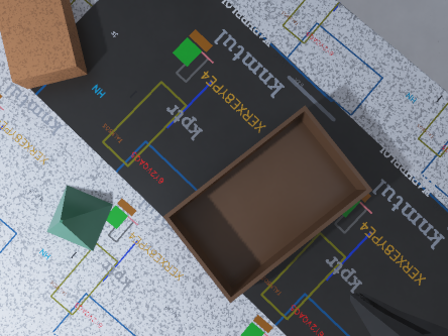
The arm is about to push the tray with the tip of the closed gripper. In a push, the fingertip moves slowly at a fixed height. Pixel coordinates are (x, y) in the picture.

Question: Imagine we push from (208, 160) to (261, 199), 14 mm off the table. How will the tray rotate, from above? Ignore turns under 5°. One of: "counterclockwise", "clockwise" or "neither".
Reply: neither
